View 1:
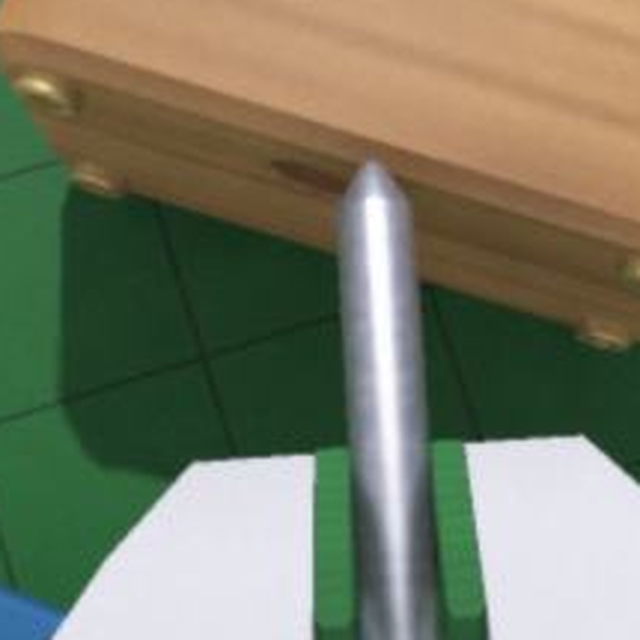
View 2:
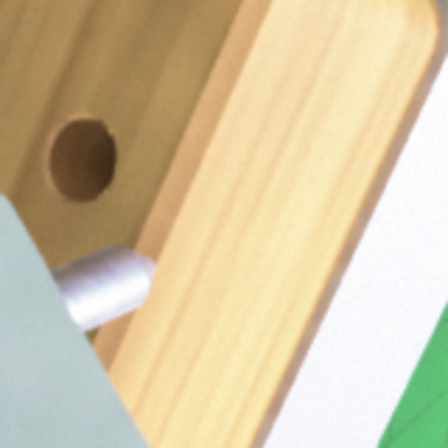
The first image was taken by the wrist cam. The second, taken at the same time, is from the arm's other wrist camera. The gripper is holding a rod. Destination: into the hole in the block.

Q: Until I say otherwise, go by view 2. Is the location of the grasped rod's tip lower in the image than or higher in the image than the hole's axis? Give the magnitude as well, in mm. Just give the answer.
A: 8.3 mm lower
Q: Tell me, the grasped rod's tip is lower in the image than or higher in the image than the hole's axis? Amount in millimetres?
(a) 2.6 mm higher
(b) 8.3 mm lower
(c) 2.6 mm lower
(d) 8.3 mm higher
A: b
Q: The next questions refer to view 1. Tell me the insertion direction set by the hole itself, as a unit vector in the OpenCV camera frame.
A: [0.28, -0.94, 0.20]
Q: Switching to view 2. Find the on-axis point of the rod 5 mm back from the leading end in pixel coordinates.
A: [108, 283]
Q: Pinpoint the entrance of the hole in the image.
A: [79, 159]
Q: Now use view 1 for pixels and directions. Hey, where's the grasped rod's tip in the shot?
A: [371, 164]
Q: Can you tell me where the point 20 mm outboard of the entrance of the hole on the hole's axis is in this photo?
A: [233, 427]
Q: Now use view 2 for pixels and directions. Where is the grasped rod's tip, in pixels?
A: [148, 265]
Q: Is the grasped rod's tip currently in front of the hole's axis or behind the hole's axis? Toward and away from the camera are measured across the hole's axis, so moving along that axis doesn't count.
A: in front
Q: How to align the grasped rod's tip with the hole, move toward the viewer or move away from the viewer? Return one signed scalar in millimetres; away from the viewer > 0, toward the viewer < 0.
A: 8.6
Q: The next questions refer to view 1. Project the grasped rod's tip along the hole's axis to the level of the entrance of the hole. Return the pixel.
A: [373, 159]
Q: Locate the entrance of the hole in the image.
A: [314, 181]
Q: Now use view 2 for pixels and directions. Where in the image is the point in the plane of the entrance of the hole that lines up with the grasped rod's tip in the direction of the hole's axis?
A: [151, 265]
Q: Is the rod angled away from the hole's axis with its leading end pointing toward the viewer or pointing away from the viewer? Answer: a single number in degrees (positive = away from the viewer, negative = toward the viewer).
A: -7
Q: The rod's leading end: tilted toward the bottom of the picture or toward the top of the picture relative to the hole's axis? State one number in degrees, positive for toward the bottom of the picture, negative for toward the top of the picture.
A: -19
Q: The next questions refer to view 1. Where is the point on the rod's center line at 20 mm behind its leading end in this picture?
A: [389, 444]
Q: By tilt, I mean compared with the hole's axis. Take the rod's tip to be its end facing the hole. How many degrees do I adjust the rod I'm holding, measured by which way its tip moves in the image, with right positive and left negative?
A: 20°
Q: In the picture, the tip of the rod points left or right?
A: left
